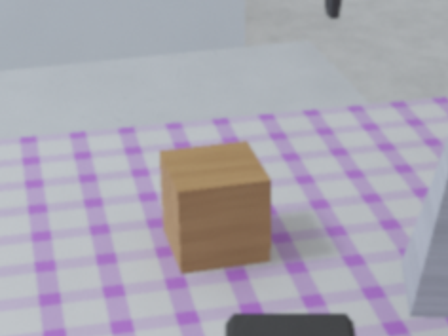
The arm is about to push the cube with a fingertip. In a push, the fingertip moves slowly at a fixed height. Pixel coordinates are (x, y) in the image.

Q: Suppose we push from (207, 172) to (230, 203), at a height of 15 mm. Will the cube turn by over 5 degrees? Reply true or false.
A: true
